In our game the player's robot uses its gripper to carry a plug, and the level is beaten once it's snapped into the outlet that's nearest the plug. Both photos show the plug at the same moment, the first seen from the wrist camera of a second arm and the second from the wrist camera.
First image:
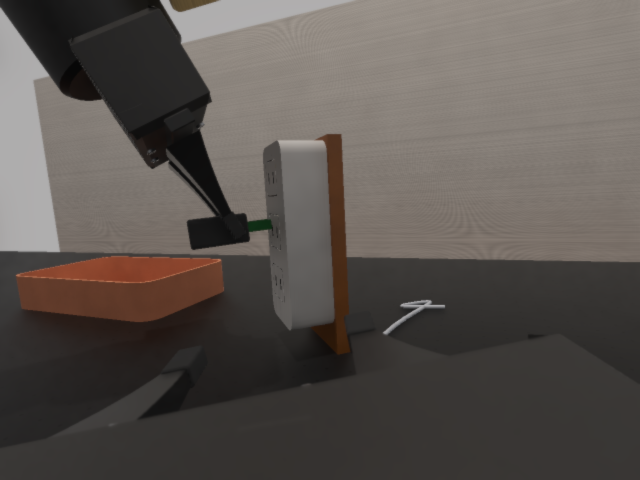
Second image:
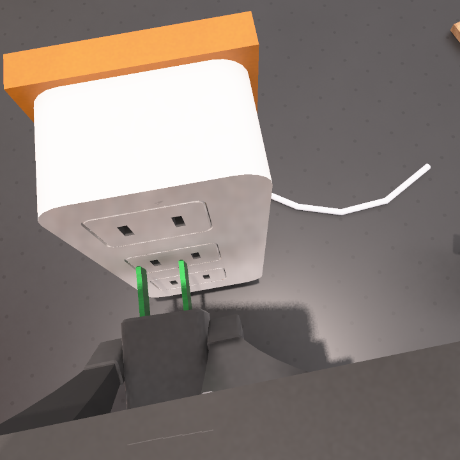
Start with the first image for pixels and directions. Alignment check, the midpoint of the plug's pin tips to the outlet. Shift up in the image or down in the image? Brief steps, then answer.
Tip at x=269, y=223, outlet at x=274, y=231
Gap along the axis ≈ 2.1 mm
Pushed straight in, it lands at x=272, y=223
Its miss has a component of 8.0 px up in the image
Scale that way ≈ 1.55 px/mm
Offset = 8.0 / 1.55 = 5.2 mm
Answer: Down
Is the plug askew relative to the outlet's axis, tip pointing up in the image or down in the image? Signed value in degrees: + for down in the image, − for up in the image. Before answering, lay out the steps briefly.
Tip at x=269, y=223
30 mm back along its center line: x=222, y=230
If it were straight, that would be at x=222, y=227
The difference has a component of 2.7 px down in the image
At about 1.61 px/mm, that's 2.7 / 1.61 = 1.7 mm
Its tail end leans asin(1.7 / 30) = 3° that way, so its tip points up in the image
Answer: -3
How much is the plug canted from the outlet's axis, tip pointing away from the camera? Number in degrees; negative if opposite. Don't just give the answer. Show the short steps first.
If it were straight, the plug would be seen about 78° from end-on
It's seen about 81° from end-on
Its tail end leans 81 - 78 = 3° away from the camera, so its tip points towards the camera
Answer: -3
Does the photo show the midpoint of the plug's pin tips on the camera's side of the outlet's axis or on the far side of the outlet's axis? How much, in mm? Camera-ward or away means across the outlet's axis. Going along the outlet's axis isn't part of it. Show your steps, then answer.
The first image: tip at x=269, y=223, outlet at x=274, y=231
The second image: tip at x=161, y=264, outlet at x=175, y=259
Let g be the gap along the axis, d the offset away from the first image's camera, and s the offset downward in the first image
s ≈ -5.2 mm
In the first image it looks 2.7 mm out along the axis: 0.98 g + 0.22 d = 2.7
In the second image it looks -4.3 mm across the axis (right is positive): -0.98 d + 0.22 s = -4.3
Solving: g = 2.0 mm, d = 3.2 mm
Answer: Far side, 3.2 mm
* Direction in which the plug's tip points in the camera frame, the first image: [0.94, -0.15, 0.30]
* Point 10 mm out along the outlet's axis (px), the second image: x=180, y=290
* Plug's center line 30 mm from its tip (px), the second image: x=171, y=368
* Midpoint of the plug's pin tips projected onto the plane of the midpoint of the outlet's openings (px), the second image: x=161, y=257
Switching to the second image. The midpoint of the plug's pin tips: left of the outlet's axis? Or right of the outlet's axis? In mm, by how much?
Left, 4.4 mm
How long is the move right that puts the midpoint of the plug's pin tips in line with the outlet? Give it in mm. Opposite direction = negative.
4.4
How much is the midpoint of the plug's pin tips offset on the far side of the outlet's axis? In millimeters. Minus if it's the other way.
-4.3
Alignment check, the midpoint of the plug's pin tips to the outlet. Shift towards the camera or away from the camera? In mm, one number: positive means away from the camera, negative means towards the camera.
4.3
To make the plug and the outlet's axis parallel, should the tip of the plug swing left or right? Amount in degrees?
Left, 2°
